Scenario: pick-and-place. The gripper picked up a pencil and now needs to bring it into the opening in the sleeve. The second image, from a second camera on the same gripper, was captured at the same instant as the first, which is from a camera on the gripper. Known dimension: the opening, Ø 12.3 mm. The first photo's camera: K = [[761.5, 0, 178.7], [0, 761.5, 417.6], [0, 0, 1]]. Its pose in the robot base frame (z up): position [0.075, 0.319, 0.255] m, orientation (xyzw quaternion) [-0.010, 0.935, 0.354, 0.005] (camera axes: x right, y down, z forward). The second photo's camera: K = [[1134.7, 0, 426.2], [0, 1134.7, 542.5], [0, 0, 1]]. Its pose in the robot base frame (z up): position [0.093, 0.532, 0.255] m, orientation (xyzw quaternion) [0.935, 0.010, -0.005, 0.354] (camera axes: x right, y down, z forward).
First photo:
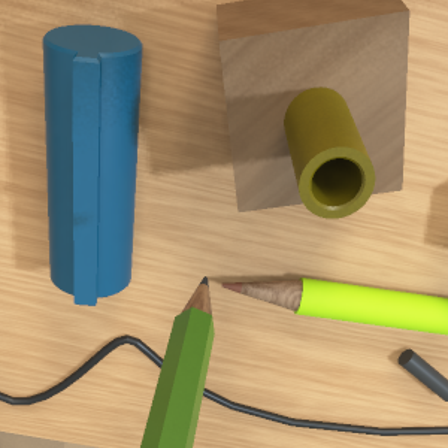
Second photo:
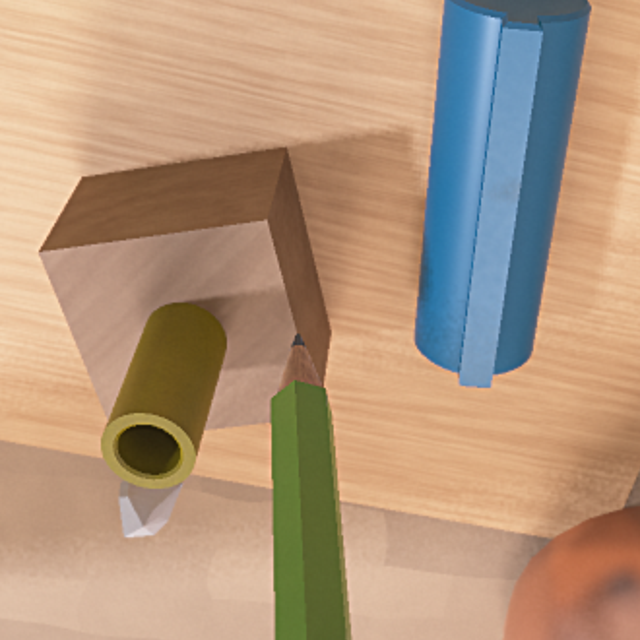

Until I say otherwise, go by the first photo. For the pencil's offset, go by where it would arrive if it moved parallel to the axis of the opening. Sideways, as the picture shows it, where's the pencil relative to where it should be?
Too far left
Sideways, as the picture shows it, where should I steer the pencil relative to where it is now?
Further right
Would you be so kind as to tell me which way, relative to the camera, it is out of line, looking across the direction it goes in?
Away from the camera
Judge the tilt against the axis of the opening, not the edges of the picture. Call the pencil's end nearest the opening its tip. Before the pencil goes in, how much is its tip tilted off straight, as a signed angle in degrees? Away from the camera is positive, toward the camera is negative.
+2°
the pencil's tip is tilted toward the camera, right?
no
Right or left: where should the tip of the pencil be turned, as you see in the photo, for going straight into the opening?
left
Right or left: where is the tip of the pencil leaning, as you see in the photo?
right
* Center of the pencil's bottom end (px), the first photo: (205, 278)
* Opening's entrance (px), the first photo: (336, 184)
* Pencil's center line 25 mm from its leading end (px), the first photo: (193, 332)
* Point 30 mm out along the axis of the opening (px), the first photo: (356, 245)
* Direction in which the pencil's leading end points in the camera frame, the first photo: [0.14, -0.65, 0.74]
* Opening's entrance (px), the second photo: (148, 452)
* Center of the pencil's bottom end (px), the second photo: (297, 336)
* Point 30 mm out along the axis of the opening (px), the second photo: (113, 555)
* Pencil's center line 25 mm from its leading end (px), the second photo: (302, 417)
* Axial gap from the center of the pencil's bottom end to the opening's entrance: 0 mm
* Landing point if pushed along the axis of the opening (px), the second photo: (298, 335)
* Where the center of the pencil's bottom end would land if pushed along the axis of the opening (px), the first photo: (205, 277)
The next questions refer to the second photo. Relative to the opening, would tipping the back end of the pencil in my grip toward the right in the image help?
No
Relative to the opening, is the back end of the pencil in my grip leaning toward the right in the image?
Yes
